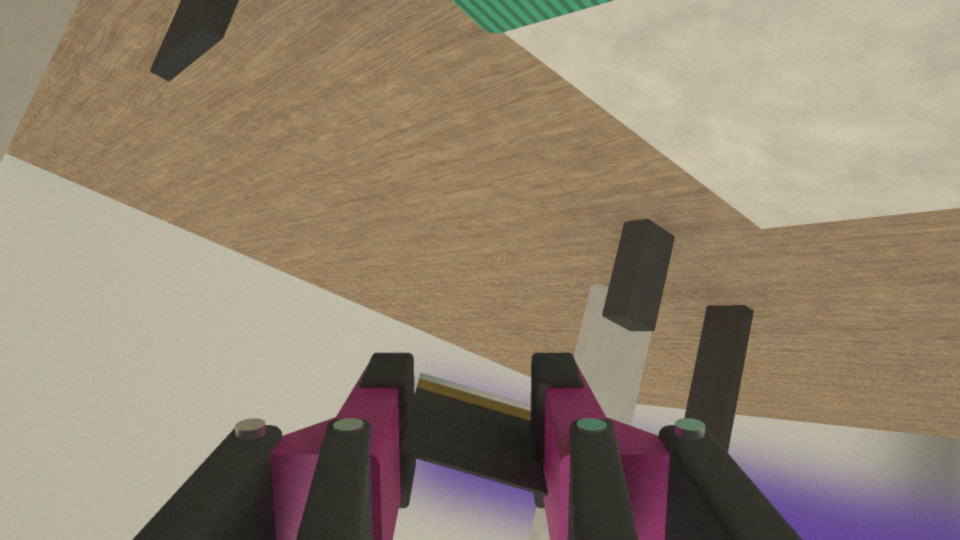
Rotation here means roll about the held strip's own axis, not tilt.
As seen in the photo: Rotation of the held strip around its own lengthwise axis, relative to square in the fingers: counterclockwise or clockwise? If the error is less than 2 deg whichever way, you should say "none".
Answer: clockwise
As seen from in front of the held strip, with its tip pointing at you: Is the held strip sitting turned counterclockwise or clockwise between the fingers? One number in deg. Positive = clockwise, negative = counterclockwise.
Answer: -17
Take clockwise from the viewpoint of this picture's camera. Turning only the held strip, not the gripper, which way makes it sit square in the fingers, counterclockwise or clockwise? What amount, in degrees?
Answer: 17 deg counterclockwise
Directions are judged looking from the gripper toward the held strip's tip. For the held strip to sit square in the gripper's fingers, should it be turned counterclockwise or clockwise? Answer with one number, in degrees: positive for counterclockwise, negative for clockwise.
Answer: 17
